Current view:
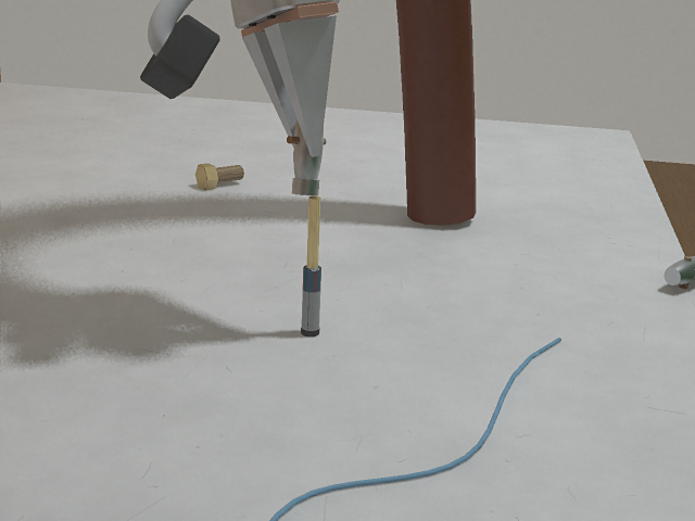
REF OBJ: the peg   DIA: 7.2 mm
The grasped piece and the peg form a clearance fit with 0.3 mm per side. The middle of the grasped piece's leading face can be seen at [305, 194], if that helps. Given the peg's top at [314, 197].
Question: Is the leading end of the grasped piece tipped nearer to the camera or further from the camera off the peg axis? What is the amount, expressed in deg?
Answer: 13 degrees nearer
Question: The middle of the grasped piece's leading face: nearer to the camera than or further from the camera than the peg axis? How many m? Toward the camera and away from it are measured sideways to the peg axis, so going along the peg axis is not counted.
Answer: Unclear from this view: probably between 0.0090 m nearer and 0.0010 m further. I'd look again from closer, or from another side.
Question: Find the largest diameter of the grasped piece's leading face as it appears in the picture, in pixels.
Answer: 27
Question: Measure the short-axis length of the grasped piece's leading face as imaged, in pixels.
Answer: 2
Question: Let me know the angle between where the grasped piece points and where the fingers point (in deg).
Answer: 13
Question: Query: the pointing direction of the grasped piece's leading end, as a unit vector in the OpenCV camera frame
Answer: [-0.07, 0.99, 0.12]
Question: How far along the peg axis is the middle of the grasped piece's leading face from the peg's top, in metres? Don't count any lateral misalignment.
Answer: 0.0022 m
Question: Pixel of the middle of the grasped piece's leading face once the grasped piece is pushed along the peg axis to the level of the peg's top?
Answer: [304, 198]
